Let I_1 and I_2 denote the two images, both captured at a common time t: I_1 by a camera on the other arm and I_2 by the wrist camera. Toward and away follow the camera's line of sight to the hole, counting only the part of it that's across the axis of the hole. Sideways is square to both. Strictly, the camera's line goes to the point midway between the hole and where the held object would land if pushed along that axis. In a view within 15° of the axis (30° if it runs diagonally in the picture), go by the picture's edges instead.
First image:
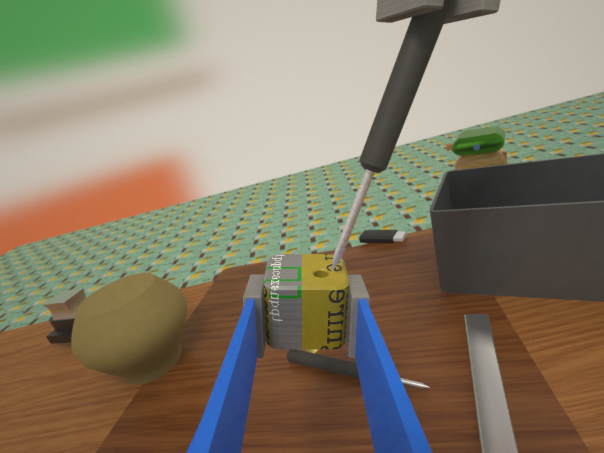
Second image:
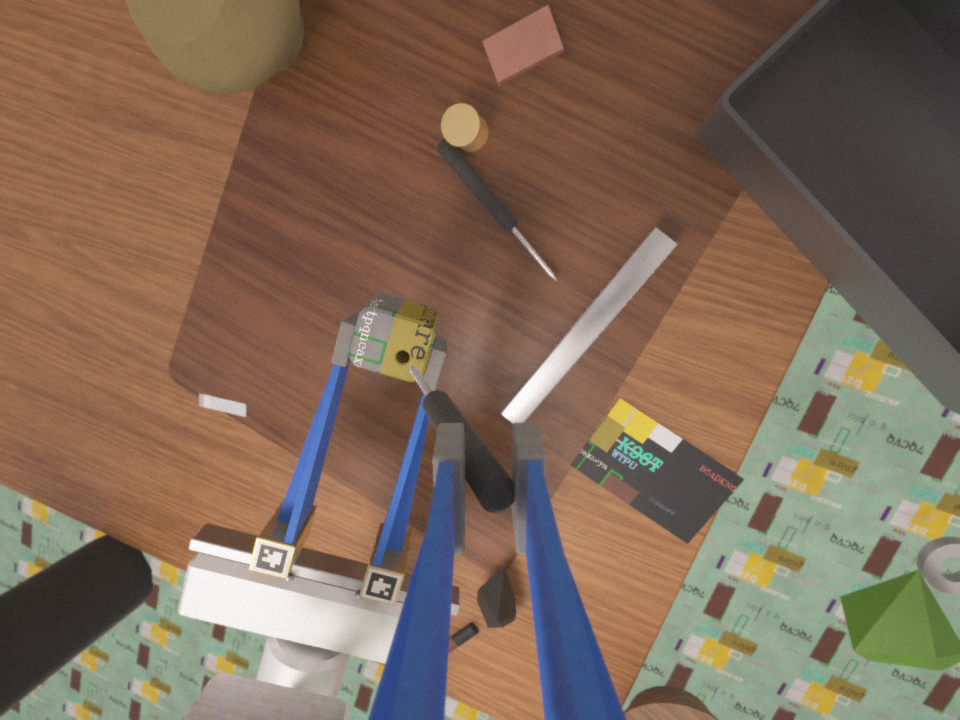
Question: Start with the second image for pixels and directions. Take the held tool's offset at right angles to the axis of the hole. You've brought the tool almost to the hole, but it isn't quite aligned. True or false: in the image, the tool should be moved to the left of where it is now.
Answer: True

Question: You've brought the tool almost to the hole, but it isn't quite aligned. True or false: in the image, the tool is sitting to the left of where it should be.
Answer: False

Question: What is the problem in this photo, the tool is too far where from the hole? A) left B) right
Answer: B

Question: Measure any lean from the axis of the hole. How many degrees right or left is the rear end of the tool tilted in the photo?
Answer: 17° right.

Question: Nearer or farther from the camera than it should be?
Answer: farther

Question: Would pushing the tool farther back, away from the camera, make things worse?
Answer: Yes

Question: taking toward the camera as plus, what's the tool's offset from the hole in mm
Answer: -1.3 mm
